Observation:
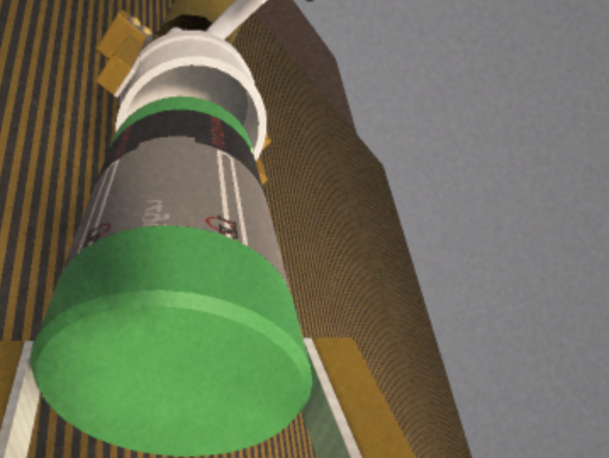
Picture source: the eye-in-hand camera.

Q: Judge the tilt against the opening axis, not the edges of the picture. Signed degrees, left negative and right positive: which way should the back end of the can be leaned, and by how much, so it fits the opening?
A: +3°

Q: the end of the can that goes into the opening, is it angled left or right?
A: right

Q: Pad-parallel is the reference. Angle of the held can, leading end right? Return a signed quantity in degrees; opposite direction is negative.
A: +6

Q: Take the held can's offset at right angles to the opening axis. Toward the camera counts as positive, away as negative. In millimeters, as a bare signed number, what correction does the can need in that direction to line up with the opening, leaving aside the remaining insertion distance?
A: 3.0

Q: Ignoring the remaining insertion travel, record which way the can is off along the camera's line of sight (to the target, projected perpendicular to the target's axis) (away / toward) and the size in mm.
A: Away, 3.0 mm

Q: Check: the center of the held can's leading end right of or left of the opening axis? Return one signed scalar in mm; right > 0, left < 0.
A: -6.0

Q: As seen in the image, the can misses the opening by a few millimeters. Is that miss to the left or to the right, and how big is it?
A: To the left, 6.0 mm

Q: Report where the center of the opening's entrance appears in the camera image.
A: [189, 136]

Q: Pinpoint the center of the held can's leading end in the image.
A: [179, 166]

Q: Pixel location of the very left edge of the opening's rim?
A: [123, 144]

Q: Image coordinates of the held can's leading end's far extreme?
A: [184, 221]

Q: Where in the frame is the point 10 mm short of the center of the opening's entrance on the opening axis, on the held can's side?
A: [190, 145]

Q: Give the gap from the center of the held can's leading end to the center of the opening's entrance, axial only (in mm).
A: 24.3

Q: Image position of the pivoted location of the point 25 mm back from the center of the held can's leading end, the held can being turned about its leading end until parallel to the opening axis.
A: [181, 196]

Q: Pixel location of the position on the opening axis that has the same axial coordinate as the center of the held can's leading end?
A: [192, 159]
